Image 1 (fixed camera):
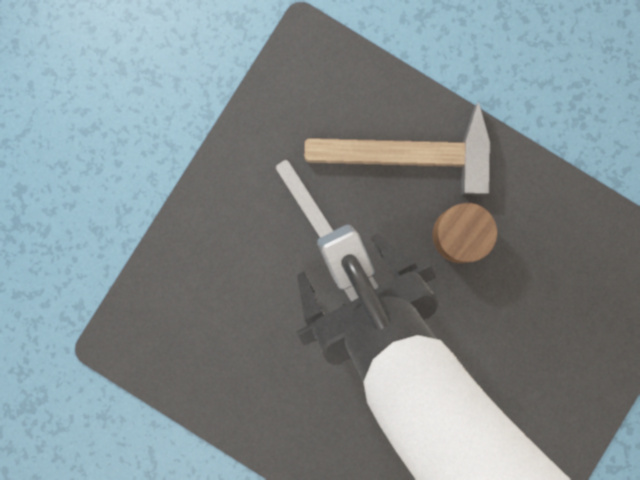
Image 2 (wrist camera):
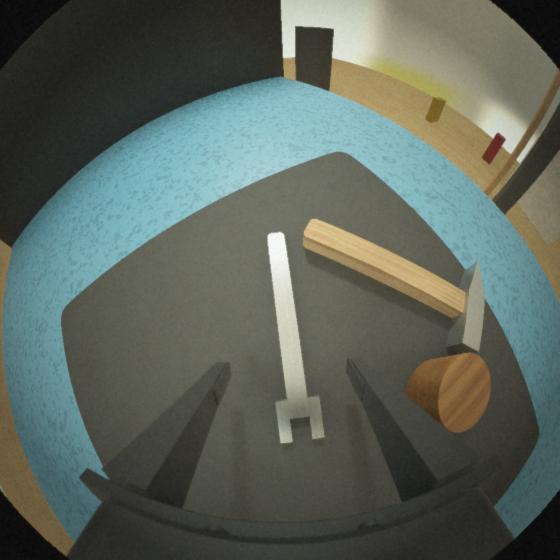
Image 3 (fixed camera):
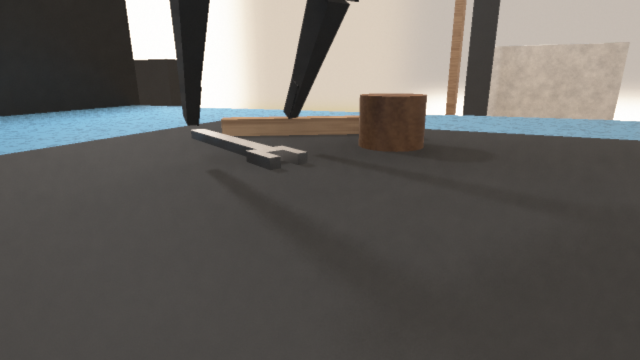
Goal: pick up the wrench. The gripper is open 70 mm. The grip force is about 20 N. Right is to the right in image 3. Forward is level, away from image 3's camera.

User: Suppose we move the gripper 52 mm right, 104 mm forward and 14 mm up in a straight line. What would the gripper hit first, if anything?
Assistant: Nothing
